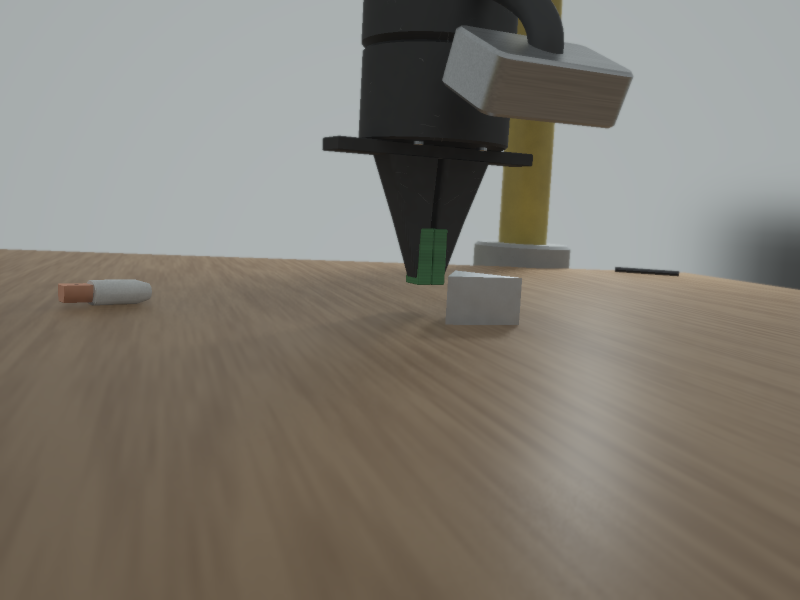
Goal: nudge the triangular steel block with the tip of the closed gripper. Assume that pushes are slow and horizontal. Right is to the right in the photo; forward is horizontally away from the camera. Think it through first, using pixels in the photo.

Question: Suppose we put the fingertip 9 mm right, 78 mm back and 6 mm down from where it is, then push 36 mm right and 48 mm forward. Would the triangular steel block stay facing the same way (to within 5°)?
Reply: Center of mass: (473, 298)
Path: (452, 319) to (525, 309)
Looking along the push, its line passes 17 mm right of the center of mass.
Pushing on the right turns it counterclockwise.
Answer: No.
